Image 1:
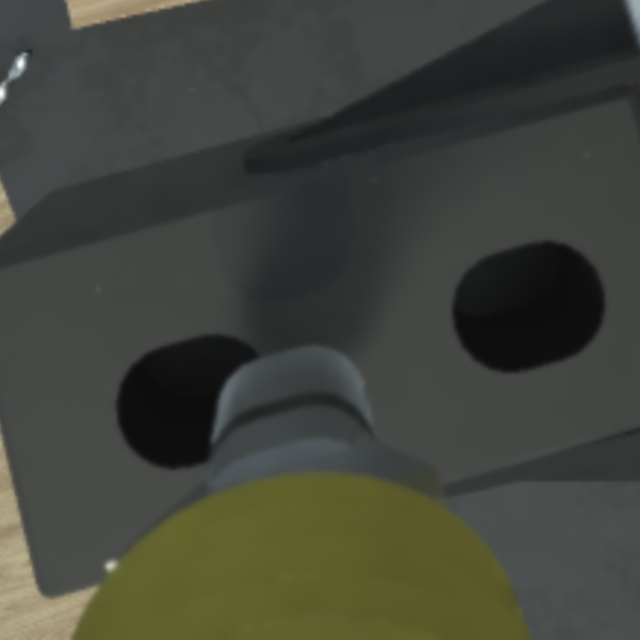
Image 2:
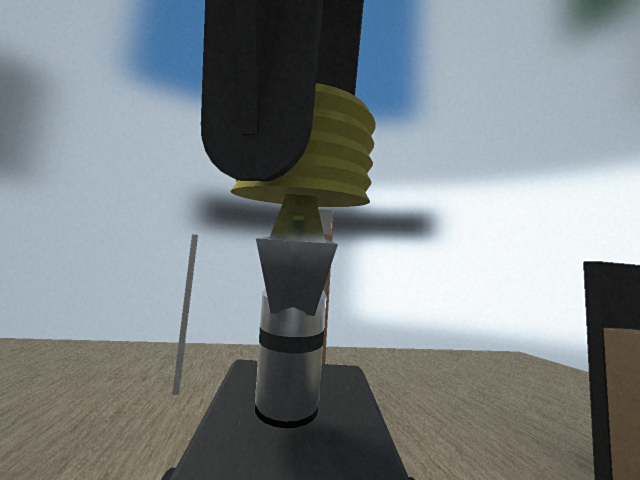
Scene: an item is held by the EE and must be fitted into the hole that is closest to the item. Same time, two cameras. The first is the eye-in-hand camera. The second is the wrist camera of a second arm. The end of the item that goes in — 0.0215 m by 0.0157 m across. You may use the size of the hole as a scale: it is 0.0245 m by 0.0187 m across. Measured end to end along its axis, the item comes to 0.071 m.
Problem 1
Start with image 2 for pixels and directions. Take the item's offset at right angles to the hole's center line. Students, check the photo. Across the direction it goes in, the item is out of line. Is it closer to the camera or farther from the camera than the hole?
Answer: Closer
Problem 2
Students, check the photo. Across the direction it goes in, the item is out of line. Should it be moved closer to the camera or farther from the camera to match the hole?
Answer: Farther
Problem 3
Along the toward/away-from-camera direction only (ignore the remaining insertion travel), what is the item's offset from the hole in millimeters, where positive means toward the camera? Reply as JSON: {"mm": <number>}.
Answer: {"mm": 15.6}
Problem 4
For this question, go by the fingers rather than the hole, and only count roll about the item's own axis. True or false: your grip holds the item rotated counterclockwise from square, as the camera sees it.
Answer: True
